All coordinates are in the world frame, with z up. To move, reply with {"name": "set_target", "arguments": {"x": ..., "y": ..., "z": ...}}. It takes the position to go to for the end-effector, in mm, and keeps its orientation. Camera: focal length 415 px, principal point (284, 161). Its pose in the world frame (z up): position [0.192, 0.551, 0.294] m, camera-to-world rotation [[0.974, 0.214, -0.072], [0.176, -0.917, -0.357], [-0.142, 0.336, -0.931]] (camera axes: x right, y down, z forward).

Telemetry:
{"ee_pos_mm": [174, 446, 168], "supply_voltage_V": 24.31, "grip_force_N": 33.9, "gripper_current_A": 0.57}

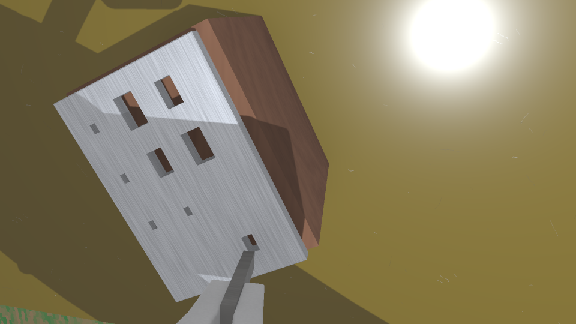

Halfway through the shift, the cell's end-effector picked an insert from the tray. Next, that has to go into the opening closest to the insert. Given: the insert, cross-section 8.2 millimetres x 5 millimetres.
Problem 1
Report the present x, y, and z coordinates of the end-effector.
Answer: [174, 446, 168]
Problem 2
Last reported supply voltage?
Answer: 24.31 V
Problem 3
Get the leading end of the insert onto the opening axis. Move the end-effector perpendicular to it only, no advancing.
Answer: {"name": "set_target", "arguments": {"x": 173, "y": 451, "z": 168}}
